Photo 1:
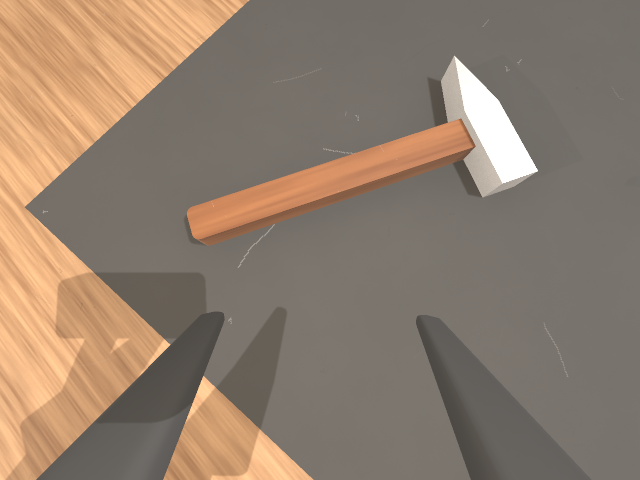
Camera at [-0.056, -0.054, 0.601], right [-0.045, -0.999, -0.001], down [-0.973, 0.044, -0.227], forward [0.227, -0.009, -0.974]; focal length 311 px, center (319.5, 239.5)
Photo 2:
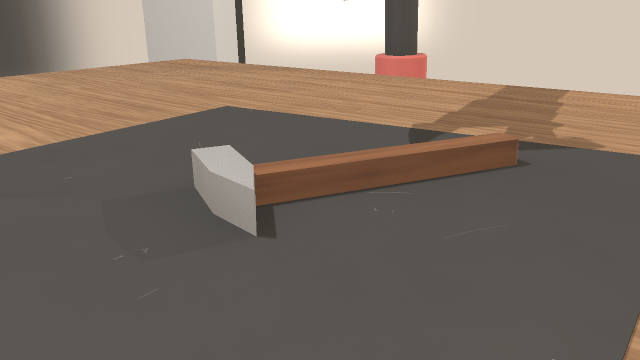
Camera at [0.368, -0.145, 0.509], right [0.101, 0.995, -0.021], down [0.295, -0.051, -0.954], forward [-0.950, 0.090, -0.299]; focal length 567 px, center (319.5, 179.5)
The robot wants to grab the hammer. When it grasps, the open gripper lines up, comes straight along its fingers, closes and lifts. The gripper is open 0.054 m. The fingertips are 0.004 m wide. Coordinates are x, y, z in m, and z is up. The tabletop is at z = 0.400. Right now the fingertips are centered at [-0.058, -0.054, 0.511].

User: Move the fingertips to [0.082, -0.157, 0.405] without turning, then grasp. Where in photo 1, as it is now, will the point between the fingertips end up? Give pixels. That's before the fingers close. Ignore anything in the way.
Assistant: [455, 107]

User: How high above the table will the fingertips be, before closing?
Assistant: 0.005 m

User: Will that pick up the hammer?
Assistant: Yes.
